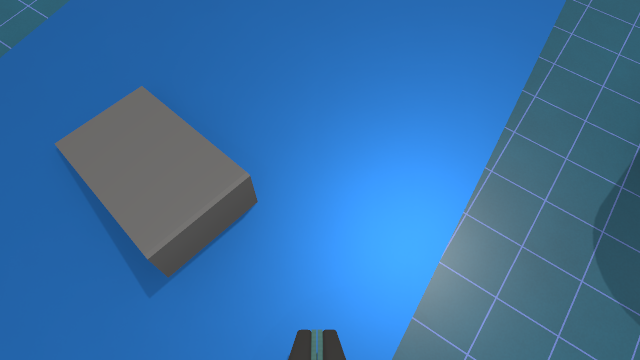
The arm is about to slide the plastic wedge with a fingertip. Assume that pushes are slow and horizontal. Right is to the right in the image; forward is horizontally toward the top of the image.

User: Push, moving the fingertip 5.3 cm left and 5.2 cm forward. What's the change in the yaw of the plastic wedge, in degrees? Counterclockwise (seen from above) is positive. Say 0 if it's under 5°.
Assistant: 0

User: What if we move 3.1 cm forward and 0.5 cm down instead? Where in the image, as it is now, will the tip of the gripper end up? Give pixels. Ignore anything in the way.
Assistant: (317, 249)

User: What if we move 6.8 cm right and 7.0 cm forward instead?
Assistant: (490, 149)

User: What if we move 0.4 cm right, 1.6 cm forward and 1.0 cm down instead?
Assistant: (328, 293)

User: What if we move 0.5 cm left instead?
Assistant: (301, 336)

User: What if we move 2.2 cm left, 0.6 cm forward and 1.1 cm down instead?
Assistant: (253, 322)
